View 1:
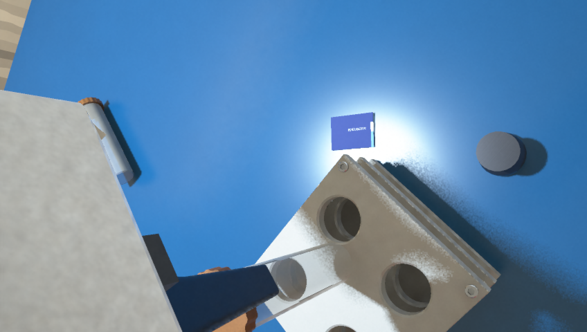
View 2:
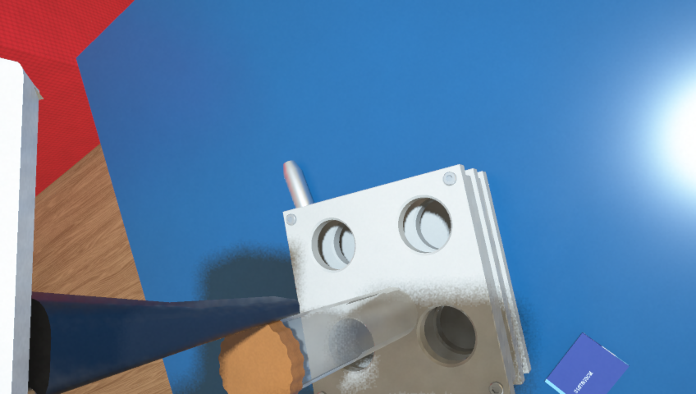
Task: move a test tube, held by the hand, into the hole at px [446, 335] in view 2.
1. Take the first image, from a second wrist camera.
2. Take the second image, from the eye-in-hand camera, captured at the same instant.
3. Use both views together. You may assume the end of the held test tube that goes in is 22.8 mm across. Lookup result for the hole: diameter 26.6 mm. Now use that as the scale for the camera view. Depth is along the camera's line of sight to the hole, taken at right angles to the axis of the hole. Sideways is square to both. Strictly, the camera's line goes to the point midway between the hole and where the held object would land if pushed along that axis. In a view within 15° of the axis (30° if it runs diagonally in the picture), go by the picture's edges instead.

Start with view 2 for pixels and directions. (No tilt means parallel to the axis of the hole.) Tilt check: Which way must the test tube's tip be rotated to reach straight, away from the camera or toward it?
The tip must be rotated 2° away from the camera.
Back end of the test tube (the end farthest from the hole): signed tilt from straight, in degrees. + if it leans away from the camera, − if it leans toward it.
2°
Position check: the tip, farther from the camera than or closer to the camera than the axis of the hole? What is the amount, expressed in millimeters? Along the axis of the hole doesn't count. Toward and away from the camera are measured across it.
Farther, 12 mm
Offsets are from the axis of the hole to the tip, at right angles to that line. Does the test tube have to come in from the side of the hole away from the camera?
Yes
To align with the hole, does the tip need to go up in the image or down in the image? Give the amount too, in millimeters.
Down, 20 mm
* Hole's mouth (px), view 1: (338, 219)
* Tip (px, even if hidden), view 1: (333, 263)
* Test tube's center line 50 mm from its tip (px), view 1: (285, 282)
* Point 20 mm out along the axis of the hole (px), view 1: (322, 221)
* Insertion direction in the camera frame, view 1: [0.53, 0.05, 0.85]
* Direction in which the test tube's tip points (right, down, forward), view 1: [0.51, 0.03, 0.86]
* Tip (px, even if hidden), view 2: (395, 311)
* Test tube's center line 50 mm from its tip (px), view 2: (337, 334)
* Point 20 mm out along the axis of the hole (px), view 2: (431, 345)
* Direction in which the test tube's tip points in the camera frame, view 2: [0.51, 0.03, 0.86]
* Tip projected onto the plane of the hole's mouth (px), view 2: (405, 307)
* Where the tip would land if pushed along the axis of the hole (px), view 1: (343, 260)
